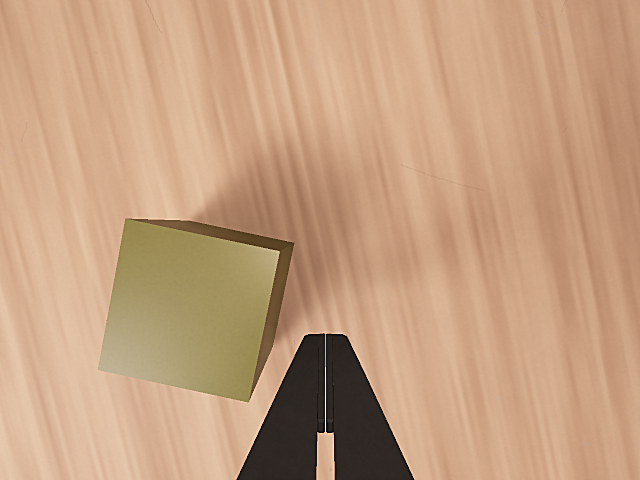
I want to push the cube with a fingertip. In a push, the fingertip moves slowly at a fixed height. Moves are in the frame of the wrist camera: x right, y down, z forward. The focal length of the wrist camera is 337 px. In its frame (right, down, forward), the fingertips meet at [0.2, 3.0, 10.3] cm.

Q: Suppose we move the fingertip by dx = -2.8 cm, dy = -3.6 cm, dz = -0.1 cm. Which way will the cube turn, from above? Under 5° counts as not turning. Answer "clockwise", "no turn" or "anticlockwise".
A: anticlockwise

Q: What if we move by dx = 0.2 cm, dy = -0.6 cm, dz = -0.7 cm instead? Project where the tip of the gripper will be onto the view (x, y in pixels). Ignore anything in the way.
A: [333, 323]
